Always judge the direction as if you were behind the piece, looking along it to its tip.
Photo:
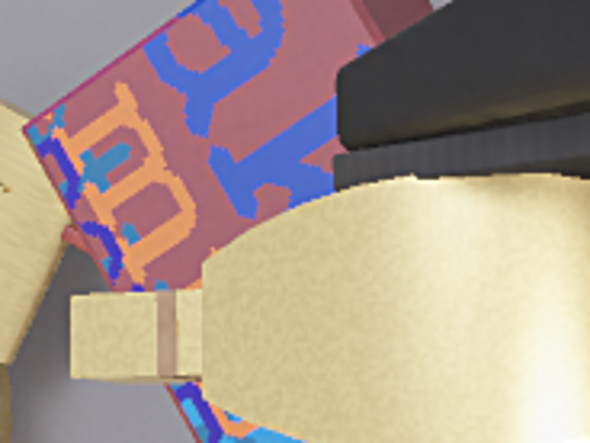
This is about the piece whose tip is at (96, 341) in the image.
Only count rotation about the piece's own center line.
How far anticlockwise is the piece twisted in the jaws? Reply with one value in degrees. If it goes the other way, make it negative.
-4
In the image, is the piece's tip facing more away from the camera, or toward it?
Away
